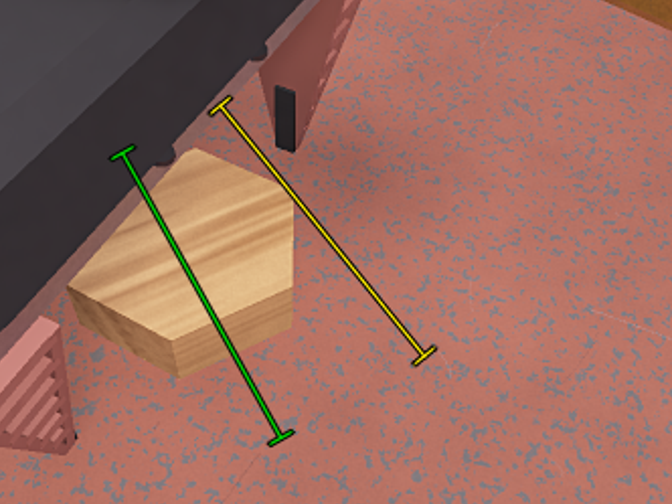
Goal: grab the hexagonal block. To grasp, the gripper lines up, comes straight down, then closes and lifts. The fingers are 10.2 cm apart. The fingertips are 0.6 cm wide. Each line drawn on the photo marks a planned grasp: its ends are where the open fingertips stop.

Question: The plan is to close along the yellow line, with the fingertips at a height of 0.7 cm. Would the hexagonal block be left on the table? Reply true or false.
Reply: true
